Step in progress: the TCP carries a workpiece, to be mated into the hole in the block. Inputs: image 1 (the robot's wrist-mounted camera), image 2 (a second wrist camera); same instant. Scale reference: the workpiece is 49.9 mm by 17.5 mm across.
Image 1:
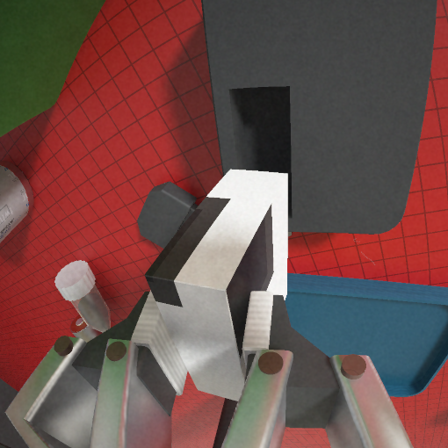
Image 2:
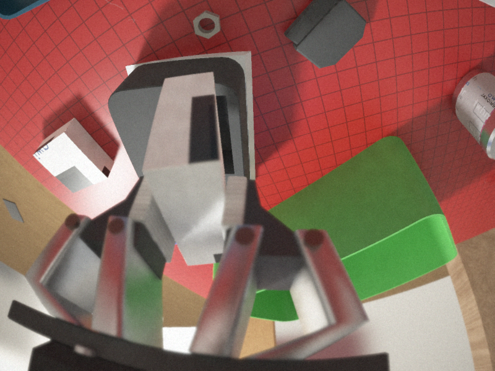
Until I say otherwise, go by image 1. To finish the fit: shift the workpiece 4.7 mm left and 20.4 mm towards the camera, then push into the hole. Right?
No. Swing the workpiece's back end 11° right and 2° towards the camera, pivoting on its leading end. Then make that move, and guide it straight in.
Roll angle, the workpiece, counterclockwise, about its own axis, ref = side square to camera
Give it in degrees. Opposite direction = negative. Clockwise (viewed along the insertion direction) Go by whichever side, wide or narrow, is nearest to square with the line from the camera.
23
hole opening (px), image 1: (263, 158)
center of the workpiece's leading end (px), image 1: (262, 237)
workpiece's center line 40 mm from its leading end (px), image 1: (217, 331)
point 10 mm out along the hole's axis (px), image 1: (260, 169)
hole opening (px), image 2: (212, 139)
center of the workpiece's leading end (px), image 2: (198, 129)
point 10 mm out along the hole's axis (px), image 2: (209, 152)
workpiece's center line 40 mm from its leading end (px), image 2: (198, 207)
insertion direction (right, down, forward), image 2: [0.06, -0.75, 0.66]
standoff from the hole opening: 19.5 mm
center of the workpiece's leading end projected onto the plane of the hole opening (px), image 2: (206, 104)
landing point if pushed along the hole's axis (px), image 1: (267, 207)
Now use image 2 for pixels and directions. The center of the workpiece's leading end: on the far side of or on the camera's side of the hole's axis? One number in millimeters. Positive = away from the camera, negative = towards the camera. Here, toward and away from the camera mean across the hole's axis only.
-19.5
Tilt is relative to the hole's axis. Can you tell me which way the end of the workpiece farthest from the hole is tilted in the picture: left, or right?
Right
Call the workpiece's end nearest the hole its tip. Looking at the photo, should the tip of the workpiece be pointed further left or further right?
It should be pointed further right.
